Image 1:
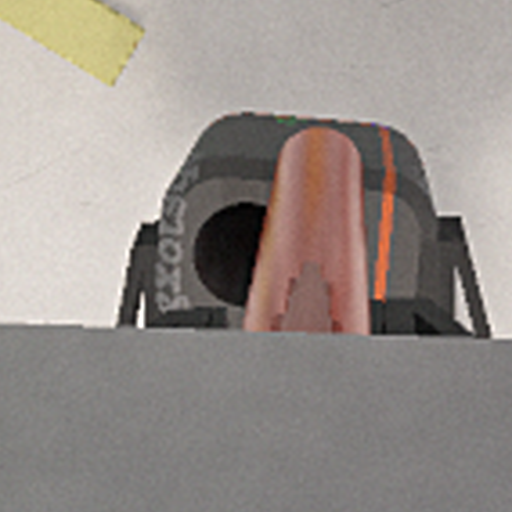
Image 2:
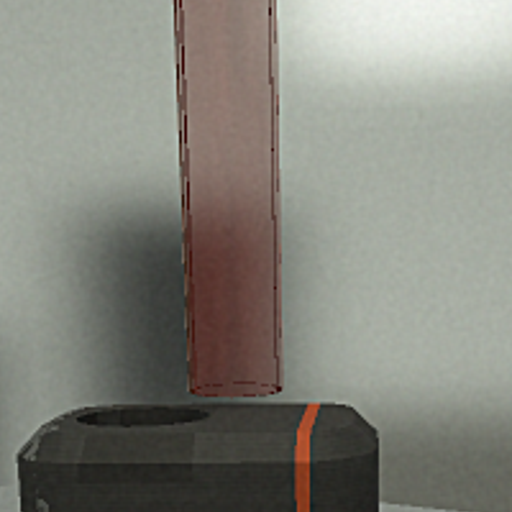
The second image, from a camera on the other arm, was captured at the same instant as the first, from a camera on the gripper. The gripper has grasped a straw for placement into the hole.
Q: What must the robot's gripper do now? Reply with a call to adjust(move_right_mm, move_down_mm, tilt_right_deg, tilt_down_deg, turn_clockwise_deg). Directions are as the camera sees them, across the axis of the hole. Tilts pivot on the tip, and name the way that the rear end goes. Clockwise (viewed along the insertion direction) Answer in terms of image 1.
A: adjust(-8.7, 10.5, 0, -2, 0)

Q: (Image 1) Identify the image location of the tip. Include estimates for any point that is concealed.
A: (319, 169)

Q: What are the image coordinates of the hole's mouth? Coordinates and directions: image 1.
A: (246, 255)

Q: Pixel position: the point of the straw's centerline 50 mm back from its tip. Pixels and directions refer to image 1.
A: (310, 281)

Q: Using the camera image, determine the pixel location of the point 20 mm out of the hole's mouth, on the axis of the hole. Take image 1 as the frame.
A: (235, 296)

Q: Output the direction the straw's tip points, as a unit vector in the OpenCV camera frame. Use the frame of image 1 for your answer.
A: [-0.01, -0.27, 0.96]

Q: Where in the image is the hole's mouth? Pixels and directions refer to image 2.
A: (143, 416)

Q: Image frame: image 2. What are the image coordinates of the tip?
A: (236, 389)

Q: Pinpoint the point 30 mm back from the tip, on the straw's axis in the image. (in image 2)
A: (227, 87)

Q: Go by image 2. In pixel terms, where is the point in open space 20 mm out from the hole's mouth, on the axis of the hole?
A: (132, 202)

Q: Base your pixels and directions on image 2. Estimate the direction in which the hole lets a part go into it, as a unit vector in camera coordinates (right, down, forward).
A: [0.02, 0.97, 0.24]

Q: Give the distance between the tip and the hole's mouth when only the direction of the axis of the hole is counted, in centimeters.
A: 0.11 cm

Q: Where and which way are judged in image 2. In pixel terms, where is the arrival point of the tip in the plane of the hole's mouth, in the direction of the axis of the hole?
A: (236, 400)

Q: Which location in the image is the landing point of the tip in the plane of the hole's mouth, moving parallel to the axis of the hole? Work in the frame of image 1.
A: (319, 168)
